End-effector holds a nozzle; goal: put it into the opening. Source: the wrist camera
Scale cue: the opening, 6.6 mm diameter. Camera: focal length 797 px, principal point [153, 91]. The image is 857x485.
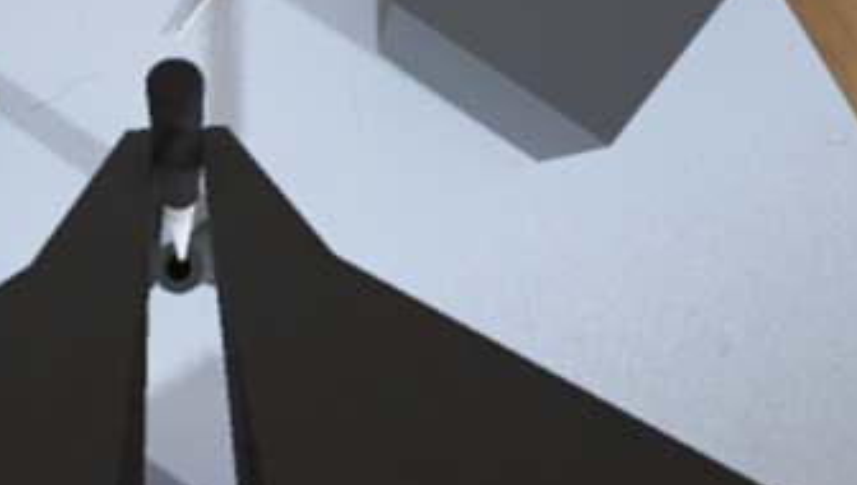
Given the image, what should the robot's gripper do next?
Tilt the nozzle's rear end 10 deg left and 15 deg toward the bottom of the picture, pivoting on its tip. Move the nozzle 3.3 mm left and 3.2 mm toward the bottom of the picture. Then push it straight in.

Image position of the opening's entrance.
[177, 267]

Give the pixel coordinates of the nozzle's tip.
[181, 256]

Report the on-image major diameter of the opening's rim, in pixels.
29 px

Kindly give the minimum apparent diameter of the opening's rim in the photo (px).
28 px

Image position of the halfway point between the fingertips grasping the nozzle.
[177, 140]

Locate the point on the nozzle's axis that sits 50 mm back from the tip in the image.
[179, 191]

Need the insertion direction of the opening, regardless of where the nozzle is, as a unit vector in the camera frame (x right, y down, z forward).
[0.22, 0.14, 0.96]

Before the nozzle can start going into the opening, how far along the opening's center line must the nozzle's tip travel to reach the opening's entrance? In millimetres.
Unclear when looking along the axis: probably 0 to 18 mm. A look from the side would help.

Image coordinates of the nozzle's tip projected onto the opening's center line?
[166, 271]

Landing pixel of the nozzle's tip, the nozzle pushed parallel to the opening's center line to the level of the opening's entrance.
[191, 253]

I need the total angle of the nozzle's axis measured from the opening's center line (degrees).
18 deg
